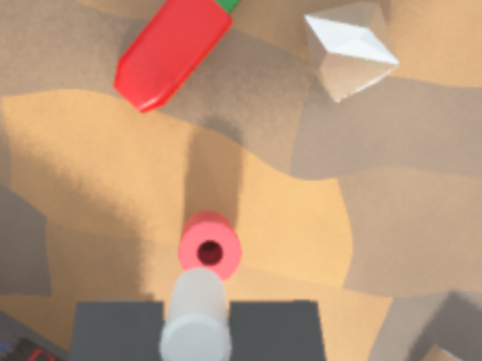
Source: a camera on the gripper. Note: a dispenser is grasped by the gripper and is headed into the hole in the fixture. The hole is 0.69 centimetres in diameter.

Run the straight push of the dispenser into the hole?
Not yet. Shift the dispenser 2.4 mm to the right and 1.8 mm toward the top of the picture. Then slide it straight in.

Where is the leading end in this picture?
(200, 268)

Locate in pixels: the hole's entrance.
(210, 253)

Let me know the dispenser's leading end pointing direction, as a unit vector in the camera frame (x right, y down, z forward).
[0.04, -0.27, 0.96]

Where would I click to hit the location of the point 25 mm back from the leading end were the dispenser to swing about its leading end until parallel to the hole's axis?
(201, 287)

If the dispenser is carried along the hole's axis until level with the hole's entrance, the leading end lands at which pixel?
(200, 260)

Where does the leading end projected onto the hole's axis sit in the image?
(211, 260)
